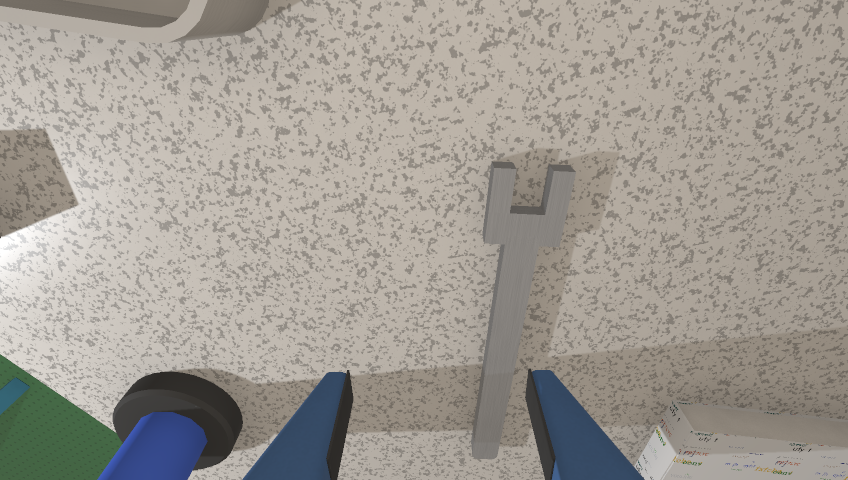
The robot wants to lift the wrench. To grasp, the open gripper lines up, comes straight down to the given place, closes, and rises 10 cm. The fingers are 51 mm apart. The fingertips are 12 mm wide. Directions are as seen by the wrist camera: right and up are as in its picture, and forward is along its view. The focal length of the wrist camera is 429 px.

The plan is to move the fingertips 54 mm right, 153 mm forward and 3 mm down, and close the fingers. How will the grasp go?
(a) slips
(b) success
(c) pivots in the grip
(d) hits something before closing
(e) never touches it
b

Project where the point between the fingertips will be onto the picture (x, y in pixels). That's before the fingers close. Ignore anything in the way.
[513, 308]

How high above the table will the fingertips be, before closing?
9 mm
